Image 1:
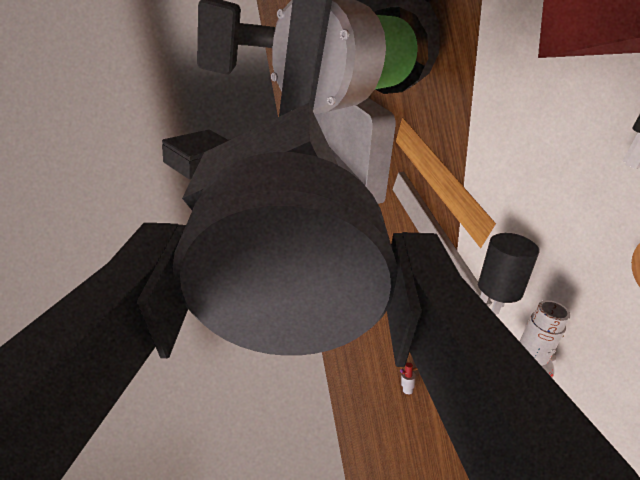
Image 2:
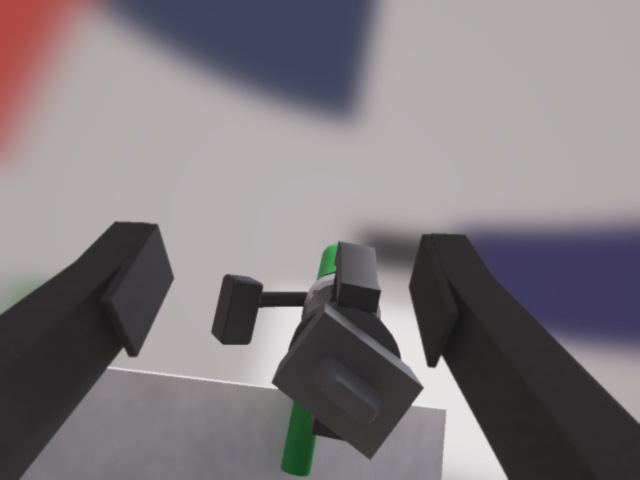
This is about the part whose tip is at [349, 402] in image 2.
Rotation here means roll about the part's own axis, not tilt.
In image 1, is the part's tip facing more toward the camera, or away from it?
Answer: away
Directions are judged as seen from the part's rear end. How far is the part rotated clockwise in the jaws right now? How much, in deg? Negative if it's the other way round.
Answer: -26.2
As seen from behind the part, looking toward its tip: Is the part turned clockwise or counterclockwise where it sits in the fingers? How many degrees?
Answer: 26.2 deg counterclockwise
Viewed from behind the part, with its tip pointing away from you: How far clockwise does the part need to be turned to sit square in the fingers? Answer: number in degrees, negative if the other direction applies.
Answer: 26.2
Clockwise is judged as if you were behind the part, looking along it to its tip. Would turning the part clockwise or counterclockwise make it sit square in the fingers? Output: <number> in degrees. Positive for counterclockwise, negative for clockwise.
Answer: -26.2
